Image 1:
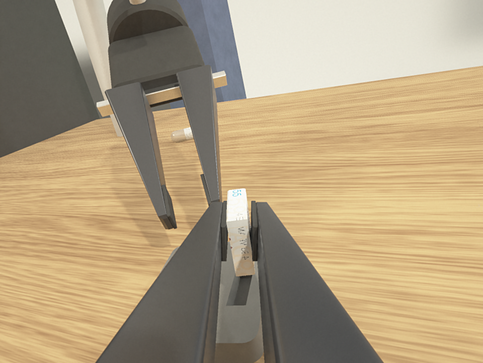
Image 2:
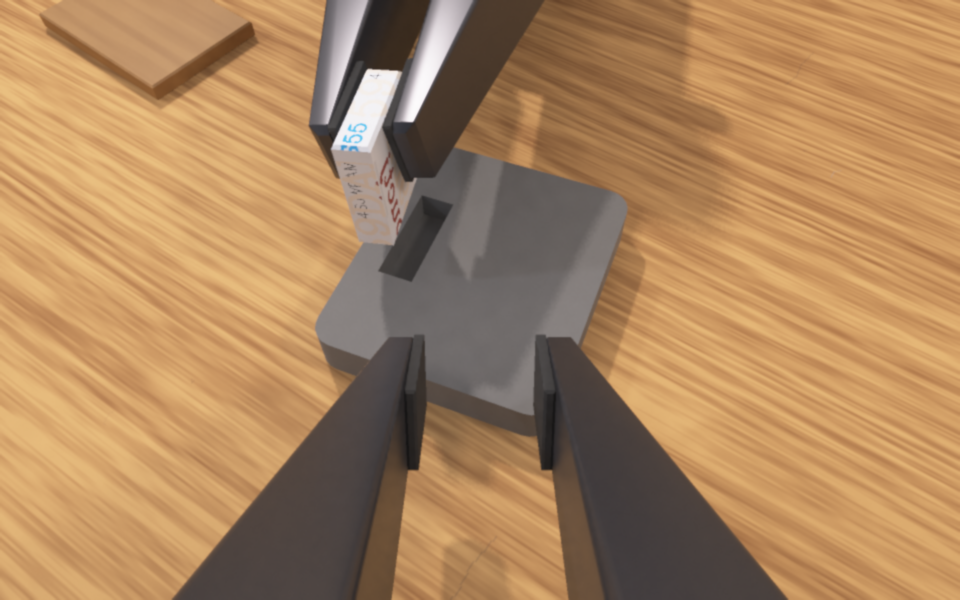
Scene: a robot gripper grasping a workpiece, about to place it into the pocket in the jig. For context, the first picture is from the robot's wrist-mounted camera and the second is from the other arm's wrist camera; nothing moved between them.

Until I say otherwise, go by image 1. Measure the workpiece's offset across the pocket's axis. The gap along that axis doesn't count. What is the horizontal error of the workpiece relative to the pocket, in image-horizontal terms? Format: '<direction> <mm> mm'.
right 5.1 mm
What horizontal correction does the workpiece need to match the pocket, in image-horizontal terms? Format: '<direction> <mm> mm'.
left 5.1 mm
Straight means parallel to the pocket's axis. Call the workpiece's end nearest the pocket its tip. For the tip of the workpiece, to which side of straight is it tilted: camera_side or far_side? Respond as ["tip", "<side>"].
["tip", "far_side"]
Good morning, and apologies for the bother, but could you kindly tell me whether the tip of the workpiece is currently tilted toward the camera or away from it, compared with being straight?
Away
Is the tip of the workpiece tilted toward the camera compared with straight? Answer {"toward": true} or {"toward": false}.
{"toward": false}
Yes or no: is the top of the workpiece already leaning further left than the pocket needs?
no
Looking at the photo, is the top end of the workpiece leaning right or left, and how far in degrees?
Right, 3.8°
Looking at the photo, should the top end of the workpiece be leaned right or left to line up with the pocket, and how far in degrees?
Left, 3.8°
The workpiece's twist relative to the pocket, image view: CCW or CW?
CCW
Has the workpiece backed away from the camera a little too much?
Yes
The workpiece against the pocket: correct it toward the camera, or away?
toward the camera
